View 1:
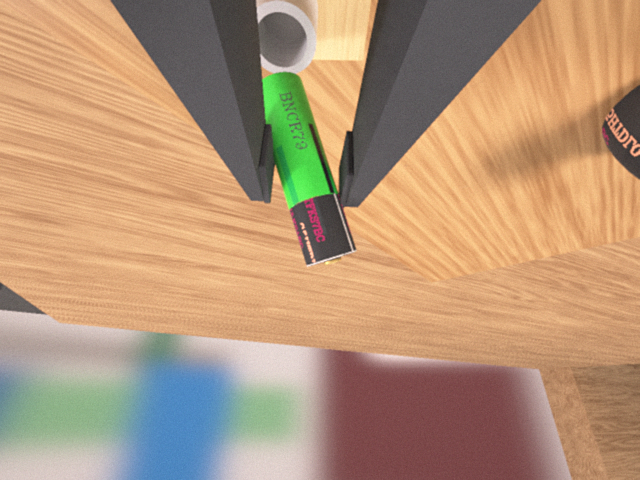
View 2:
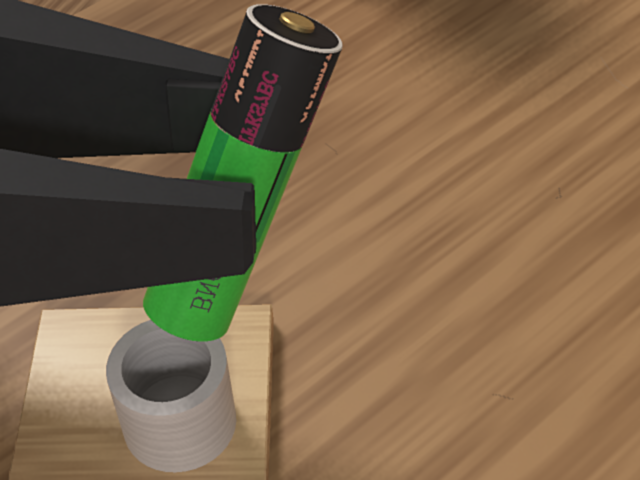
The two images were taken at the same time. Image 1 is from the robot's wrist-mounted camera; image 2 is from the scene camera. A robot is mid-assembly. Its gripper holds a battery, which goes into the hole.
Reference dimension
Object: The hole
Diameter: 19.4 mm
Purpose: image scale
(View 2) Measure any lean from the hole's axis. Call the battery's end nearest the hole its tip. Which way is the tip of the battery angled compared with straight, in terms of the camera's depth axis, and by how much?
Toward the camera, 14°
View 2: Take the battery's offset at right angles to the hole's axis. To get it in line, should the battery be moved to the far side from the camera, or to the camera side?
To the far side from the camera, 2.1 mm.
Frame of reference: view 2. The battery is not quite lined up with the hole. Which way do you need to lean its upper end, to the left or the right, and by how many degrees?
To the left, 27°
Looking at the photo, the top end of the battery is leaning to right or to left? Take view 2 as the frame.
right
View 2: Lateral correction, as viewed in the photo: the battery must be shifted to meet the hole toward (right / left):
Left
